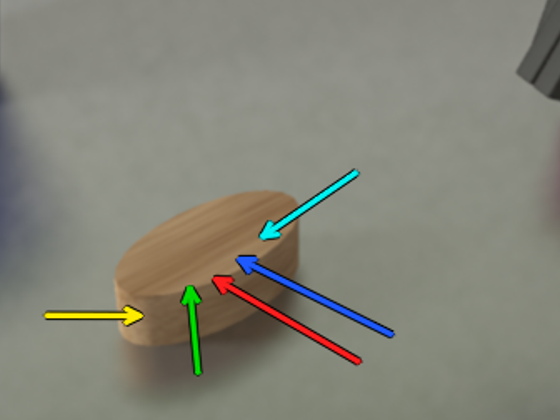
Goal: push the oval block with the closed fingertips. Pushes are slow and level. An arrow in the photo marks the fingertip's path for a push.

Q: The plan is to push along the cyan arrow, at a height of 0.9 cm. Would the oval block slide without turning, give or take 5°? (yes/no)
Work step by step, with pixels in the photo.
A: The push goes from [355, 173] to [263, 236].
In the photo, it goes mostly left.
The center of mass is at [209, 266]. Projected to the push's height, it's at [210, 274].
The push's line passes through the center of mass.
Pushing left, through the center of mass, slides it with almost no turn.
Answer: yes
